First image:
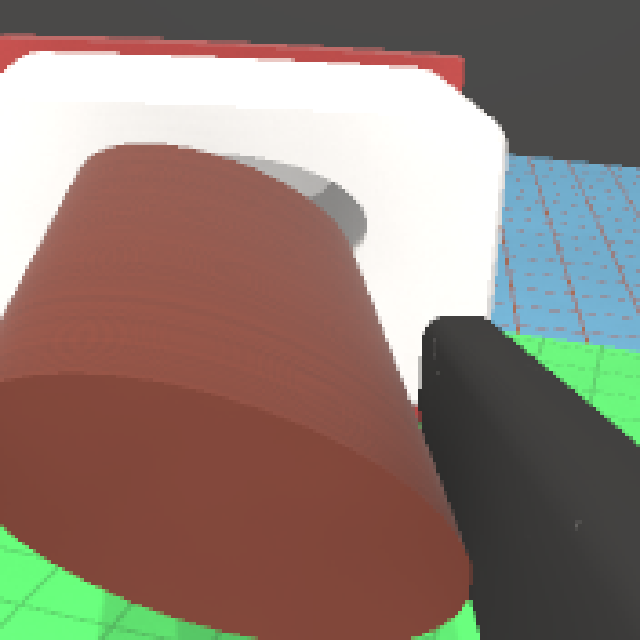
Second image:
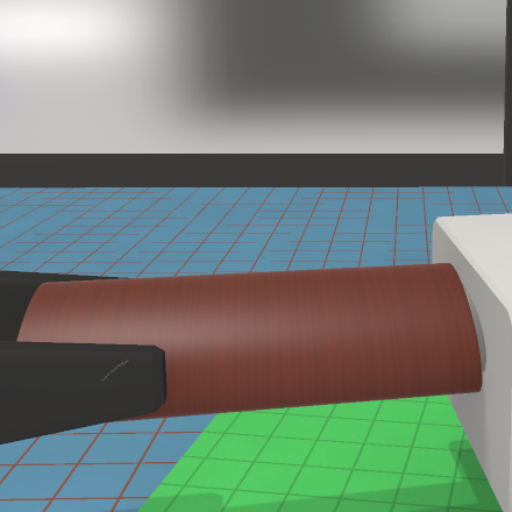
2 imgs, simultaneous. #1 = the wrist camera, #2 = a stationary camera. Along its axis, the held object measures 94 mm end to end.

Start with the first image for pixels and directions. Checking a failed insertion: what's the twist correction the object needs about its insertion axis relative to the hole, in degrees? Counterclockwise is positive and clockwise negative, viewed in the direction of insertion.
18°
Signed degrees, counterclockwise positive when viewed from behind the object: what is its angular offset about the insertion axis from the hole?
-18
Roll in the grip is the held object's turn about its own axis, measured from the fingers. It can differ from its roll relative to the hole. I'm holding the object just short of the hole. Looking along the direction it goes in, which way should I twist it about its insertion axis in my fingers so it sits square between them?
Counterclockwise
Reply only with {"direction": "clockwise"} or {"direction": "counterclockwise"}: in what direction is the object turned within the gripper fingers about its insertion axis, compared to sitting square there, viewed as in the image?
{"direction": "clockwise"}
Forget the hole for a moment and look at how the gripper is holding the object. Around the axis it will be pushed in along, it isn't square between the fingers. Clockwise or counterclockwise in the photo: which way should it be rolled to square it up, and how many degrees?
counterclockwise, 21 degrees
